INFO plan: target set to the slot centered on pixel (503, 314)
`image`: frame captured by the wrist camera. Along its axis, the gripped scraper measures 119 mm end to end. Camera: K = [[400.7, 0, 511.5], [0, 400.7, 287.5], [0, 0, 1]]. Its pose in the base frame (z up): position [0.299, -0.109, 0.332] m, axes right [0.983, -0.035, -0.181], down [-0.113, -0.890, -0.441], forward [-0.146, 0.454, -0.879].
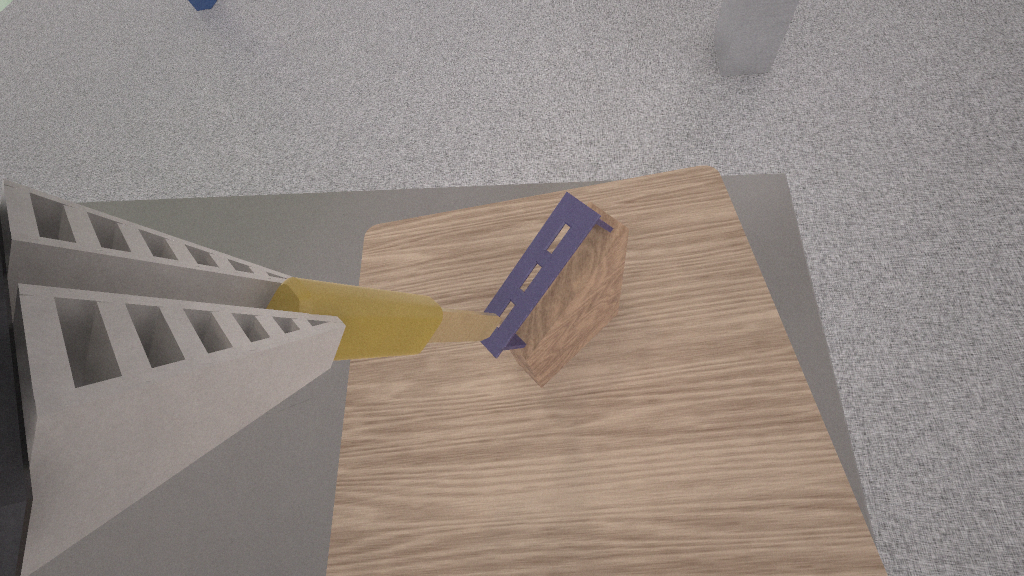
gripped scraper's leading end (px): [494, 327]
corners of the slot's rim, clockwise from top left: [509, 300], [514, 304], [497, 328], [492, 323]
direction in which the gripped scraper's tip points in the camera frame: [0.42, 0.10, 0.90]
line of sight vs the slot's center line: 32°
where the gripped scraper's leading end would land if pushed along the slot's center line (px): [513, 326]

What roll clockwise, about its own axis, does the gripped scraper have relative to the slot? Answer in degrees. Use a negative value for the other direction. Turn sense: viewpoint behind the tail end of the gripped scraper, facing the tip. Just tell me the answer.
-2

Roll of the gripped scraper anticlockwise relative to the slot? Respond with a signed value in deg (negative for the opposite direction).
2

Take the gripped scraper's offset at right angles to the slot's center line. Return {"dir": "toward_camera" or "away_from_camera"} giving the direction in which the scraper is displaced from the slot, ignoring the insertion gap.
{"dir": "toward_camera"}

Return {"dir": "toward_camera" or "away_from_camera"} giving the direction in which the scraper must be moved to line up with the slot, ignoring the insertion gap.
{"dir": "away_from_camera"}

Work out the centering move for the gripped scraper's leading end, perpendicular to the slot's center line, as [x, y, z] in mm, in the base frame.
[-5.2, 7.8, 0.6]

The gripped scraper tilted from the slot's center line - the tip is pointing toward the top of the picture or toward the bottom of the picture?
down

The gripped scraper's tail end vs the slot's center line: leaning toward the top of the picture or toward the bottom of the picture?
up

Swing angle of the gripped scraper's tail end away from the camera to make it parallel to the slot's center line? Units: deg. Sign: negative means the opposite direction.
6

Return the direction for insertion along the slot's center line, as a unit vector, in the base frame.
[0.37, 0.31, -0.87]

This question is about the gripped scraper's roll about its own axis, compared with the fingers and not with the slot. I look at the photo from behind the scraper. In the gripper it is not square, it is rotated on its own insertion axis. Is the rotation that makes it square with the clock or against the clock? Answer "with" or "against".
against

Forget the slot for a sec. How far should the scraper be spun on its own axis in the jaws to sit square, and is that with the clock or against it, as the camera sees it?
6 degrees against the clock

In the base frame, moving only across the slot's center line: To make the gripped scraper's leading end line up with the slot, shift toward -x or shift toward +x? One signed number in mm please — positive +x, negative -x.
-5
